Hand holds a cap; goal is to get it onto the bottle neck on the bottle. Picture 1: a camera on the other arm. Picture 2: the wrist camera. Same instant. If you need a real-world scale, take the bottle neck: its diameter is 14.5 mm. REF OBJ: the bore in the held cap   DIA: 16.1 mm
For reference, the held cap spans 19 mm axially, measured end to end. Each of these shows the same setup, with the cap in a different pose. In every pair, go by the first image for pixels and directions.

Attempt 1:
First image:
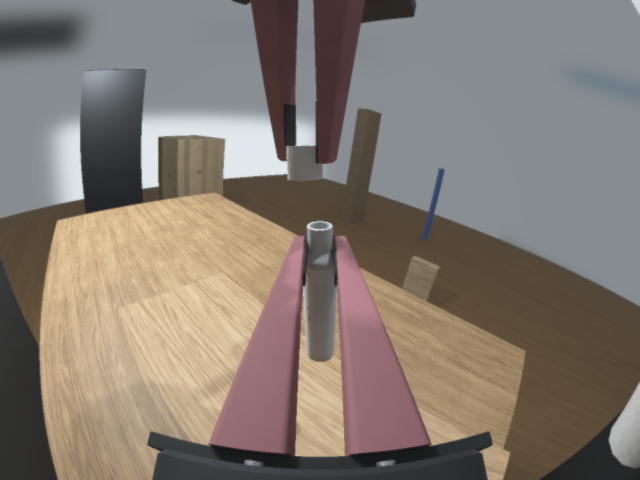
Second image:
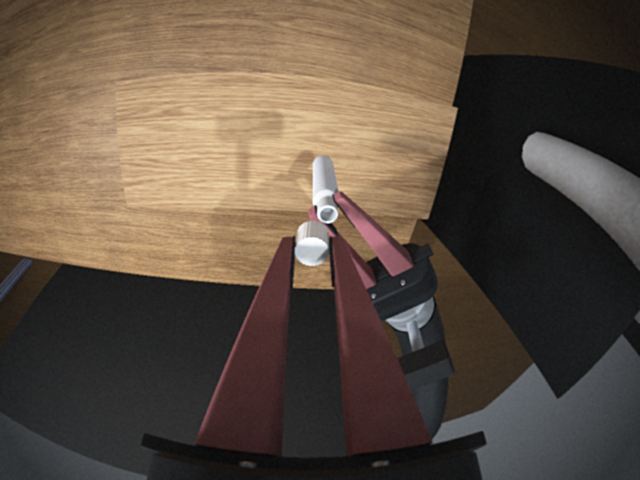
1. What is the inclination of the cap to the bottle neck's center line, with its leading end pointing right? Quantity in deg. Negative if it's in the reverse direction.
+1

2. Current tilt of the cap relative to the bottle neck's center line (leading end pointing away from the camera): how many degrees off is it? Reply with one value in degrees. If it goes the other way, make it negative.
-3

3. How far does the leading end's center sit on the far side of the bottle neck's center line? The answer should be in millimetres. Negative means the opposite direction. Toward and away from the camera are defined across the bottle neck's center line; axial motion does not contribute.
+7.0

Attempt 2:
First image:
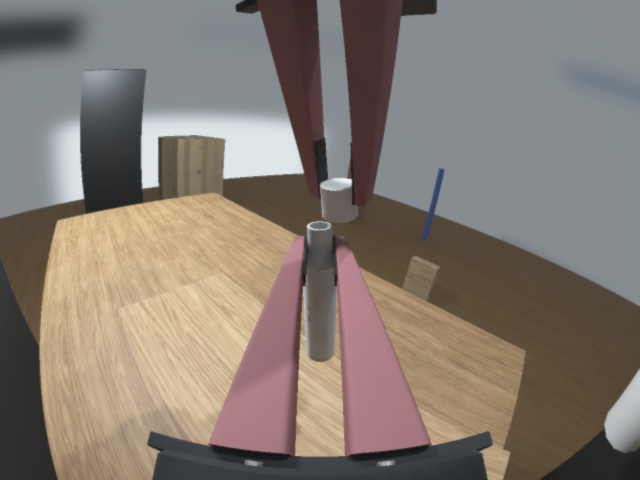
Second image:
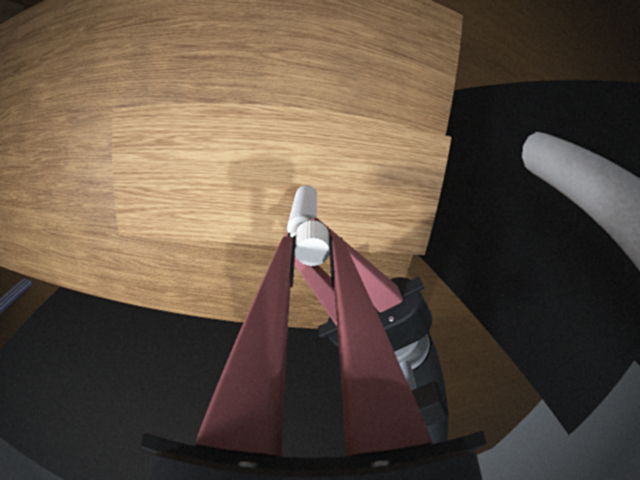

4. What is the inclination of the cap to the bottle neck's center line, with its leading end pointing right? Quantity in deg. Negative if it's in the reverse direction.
+4

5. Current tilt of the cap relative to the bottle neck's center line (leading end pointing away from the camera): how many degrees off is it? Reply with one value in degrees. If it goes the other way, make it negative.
+8

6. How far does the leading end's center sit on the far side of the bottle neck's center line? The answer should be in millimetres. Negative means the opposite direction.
+3.0

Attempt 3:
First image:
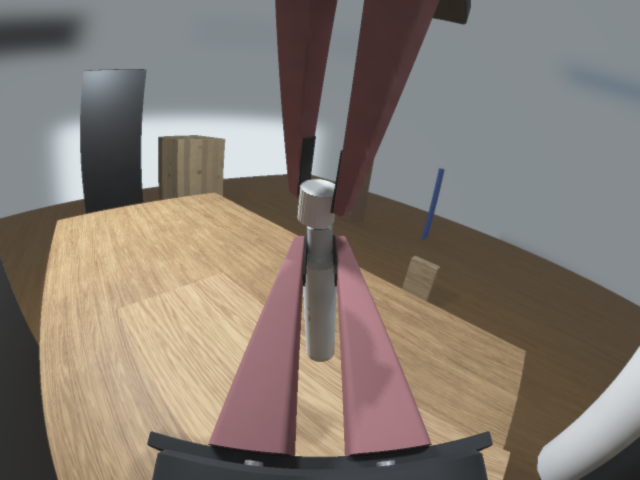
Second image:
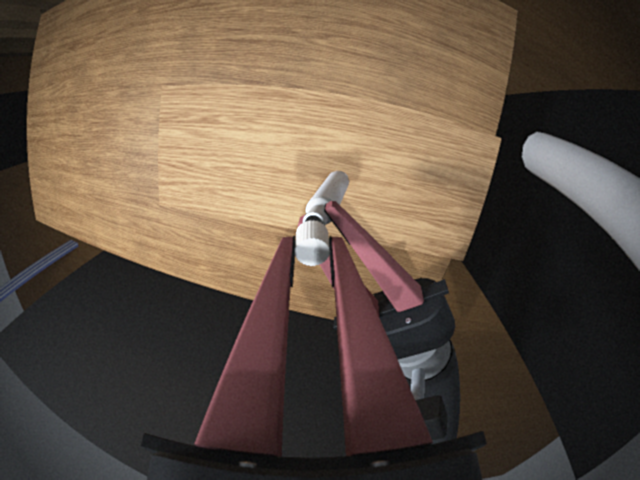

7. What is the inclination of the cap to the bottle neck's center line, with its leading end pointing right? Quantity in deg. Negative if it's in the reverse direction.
-7

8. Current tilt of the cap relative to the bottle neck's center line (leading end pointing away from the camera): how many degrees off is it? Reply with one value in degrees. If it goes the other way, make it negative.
+14

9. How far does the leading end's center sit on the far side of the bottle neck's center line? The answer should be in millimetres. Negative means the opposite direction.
-4.2

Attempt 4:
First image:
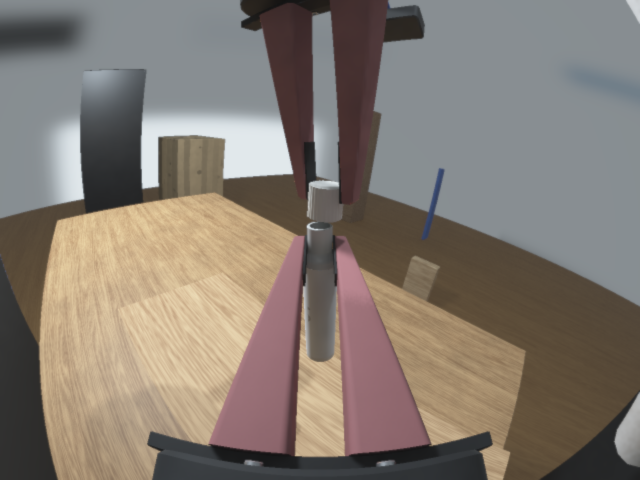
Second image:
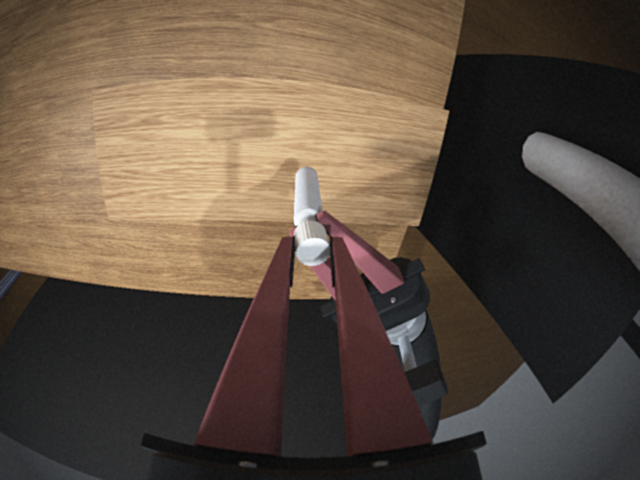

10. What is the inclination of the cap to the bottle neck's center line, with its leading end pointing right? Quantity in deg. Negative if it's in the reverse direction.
-4

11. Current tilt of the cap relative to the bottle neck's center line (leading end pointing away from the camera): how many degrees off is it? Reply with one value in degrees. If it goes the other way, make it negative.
+2

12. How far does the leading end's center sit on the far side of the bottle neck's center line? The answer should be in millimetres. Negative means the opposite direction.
+4.7

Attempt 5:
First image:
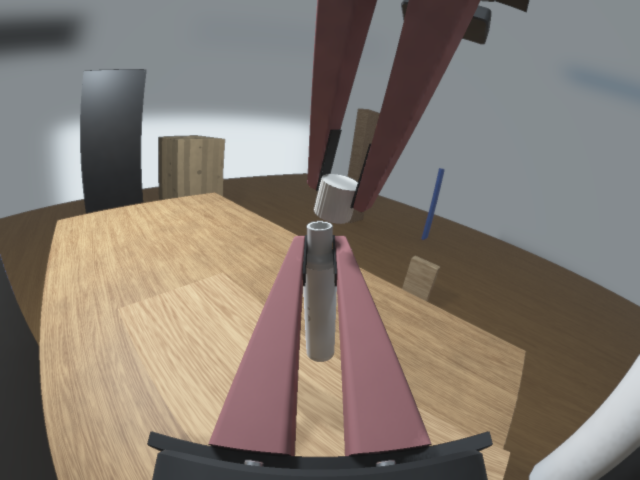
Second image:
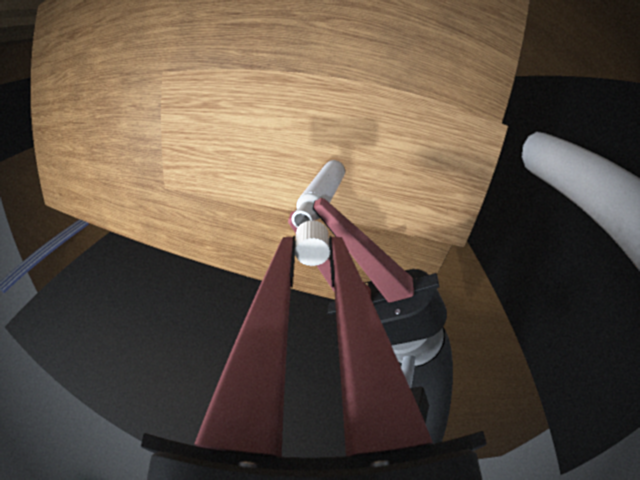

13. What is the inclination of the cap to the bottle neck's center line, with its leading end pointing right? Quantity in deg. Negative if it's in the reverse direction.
-13

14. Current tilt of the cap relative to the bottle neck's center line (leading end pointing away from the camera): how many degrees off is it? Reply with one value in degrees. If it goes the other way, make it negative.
+10

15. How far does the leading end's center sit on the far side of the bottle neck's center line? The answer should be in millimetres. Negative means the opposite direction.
-7.3

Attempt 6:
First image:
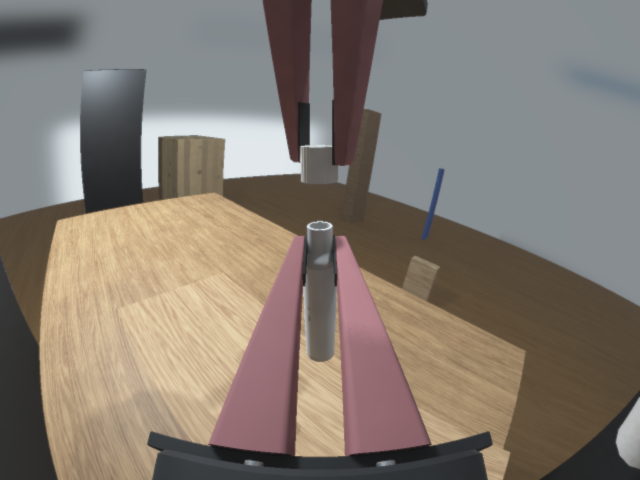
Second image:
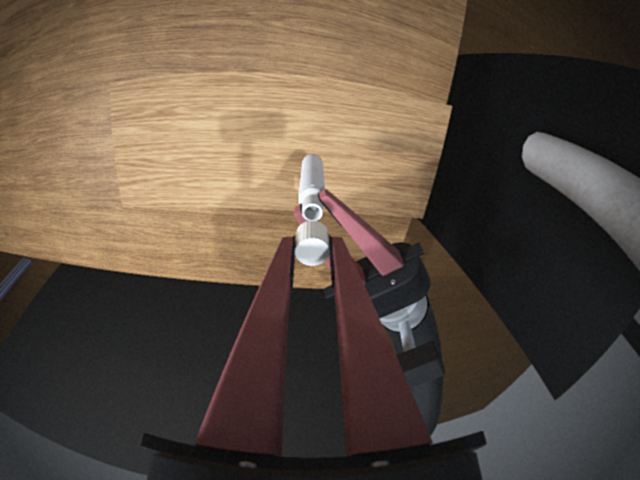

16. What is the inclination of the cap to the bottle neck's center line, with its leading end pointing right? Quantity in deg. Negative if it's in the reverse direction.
0

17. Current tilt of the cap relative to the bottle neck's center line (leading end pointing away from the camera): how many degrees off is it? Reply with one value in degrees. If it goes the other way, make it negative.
0

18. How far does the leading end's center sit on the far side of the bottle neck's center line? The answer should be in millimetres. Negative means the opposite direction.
0.0
